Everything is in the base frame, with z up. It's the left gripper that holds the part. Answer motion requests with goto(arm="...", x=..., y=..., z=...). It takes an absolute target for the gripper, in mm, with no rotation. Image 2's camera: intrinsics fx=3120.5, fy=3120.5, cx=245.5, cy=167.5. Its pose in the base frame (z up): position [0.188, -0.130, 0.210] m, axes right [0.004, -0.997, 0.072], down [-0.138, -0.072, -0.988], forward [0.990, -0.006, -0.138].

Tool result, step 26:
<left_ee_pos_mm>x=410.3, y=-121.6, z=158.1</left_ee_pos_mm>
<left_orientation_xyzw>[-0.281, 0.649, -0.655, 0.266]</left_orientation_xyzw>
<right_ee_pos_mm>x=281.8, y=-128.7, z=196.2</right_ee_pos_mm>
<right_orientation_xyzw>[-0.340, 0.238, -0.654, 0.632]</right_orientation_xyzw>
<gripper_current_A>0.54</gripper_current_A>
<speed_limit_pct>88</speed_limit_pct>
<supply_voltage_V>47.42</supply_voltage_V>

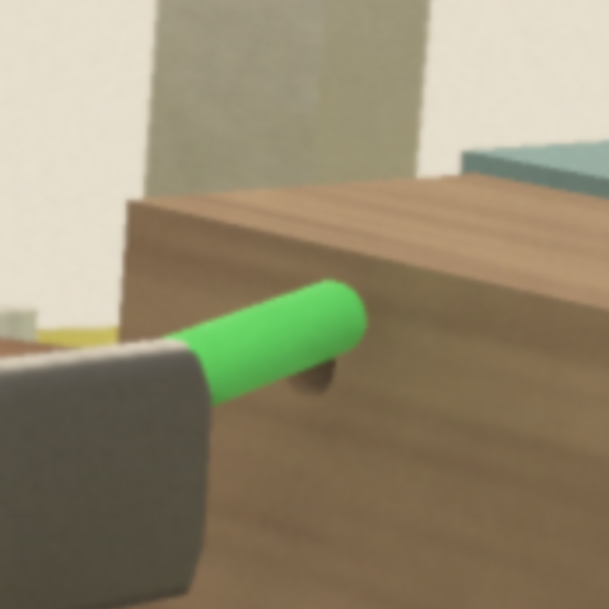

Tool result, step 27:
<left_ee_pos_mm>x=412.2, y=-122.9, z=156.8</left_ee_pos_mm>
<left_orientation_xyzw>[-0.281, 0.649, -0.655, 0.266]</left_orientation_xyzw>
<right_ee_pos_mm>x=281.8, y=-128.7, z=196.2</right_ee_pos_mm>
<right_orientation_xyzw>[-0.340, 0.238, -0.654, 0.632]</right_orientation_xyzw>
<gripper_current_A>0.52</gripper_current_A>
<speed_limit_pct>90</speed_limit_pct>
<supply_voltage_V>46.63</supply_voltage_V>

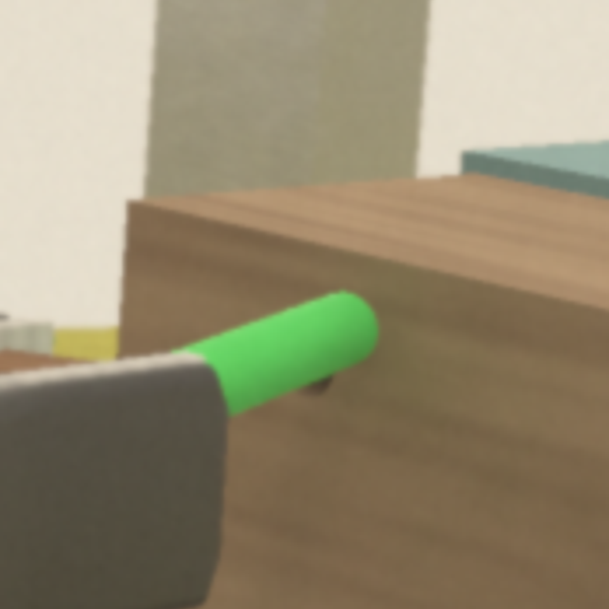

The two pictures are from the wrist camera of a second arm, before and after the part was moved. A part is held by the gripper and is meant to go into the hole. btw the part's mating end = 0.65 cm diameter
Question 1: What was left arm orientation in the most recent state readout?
[-0.281, 0.649, -0.655, 0.266]

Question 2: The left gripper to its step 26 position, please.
goto(arm="left", x=410.3, y=-121.6, z=158.1)
